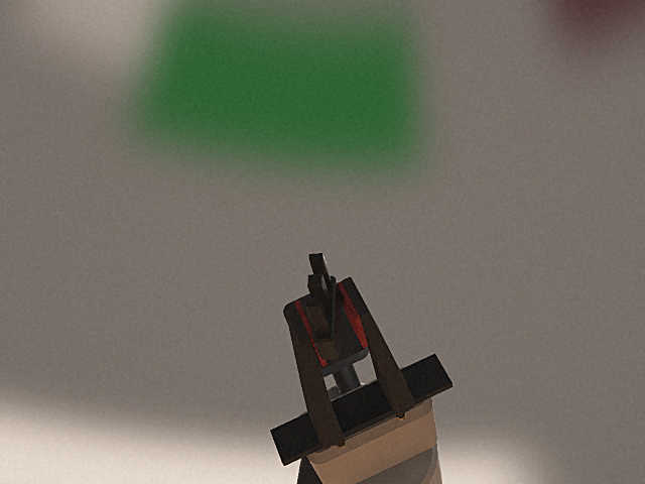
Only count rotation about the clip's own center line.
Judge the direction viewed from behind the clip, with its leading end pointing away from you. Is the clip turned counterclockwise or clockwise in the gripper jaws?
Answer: counterclockwise
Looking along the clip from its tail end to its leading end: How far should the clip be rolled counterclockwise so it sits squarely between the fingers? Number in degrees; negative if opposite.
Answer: -24.0
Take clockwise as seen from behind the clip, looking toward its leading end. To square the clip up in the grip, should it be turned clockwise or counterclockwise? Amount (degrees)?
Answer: 24.0° clockwise
